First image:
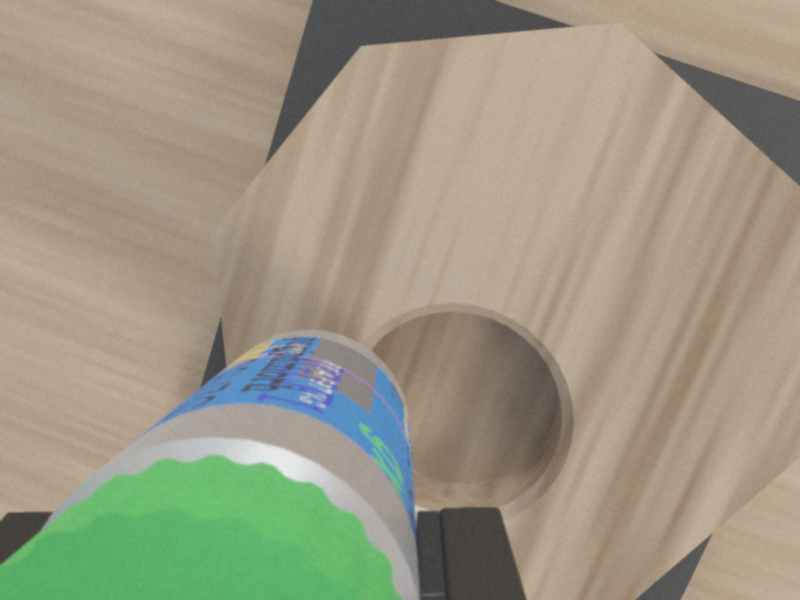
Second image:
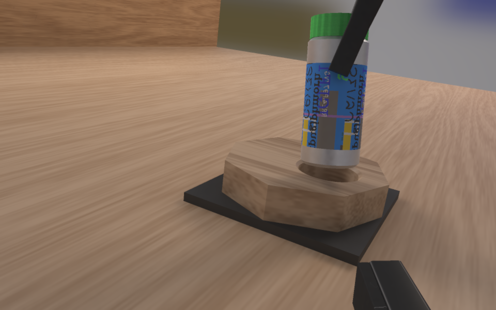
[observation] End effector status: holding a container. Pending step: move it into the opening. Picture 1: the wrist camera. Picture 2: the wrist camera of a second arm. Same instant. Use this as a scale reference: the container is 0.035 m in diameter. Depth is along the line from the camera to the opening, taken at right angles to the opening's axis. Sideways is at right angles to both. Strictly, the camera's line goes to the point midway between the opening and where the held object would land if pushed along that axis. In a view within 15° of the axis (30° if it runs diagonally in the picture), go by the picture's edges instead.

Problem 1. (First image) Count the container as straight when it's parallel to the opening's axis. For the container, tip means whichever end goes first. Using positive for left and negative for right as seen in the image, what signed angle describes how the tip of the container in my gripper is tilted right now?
6°
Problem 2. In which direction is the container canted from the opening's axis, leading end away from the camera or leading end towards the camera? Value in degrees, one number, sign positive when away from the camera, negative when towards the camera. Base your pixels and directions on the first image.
9
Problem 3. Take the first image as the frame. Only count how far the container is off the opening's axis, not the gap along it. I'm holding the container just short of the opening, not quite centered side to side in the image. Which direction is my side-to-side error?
Leftward.
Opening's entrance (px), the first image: [453, 419]
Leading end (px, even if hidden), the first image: [311, 425]
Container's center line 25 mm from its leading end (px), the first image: [292, 468]
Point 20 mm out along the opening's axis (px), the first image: [442, 459]
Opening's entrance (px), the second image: [328, 169]
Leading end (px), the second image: [329, 163]
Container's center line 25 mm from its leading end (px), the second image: [332, 122]
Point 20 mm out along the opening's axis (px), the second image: [334, 140]
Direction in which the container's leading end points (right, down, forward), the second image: [-0.05, 0.99, 0.14]
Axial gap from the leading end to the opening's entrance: 1.17 cm
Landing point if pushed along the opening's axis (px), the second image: [325, 181]
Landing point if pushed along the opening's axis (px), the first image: [327, 404]
